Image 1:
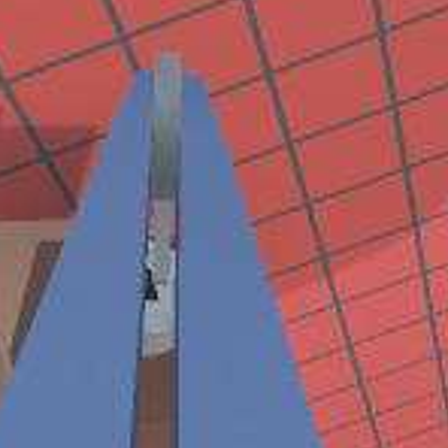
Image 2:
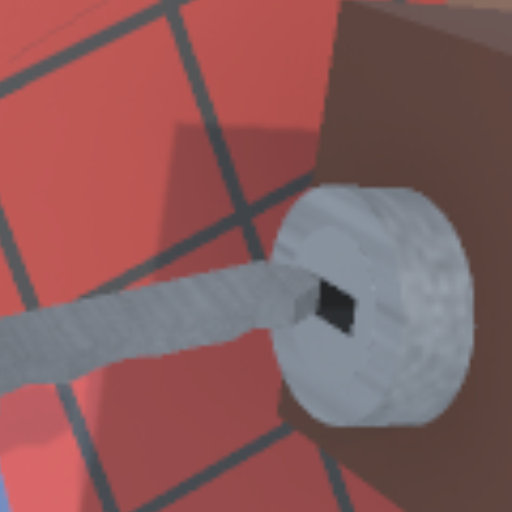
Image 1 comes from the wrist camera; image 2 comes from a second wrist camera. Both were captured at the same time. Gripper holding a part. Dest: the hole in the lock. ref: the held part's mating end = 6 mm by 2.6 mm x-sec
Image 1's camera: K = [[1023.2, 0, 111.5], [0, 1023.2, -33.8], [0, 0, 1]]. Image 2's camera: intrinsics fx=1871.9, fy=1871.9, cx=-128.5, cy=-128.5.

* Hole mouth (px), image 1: (146, 284)
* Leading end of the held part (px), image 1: (160, 280)
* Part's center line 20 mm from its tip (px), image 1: (163, 205)
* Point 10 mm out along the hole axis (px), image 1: (160, 247)
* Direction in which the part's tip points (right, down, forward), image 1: [0.01, 0.77, 0.63]
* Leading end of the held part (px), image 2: (313, 289)
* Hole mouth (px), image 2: (331, 303)
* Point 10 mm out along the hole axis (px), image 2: (220, 302)
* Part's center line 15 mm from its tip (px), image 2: (139, 328)
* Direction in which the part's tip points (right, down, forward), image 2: [0.94, -0.13, 0.30]
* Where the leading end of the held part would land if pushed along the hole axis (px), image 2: (342, 289)
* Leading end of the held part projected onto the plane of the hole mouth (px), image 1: (156, 290)
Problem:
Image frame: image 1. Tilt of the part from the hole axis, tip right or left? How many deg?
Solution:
11° right
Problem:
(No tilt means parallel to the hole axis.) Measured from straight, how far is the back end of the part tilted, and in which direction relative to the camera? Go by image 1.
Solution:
6°, toward the camera
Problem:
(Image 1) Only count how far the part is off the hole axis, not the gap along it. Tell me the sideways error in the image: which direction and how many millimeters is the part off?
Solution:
Right, 2.0 mm
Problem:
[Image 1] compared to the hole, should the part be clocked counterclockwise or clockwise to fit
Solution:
counterclockwise
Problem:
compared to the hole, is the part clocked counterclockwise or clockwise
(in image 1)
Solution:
clockwise
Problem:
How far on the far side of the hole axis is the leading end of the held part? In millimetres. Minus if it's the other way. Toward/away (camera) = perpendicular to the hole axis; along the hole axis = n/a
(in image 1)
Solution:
-0.2
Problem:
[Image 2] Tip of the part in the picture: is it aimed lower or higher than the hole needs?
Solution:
higher
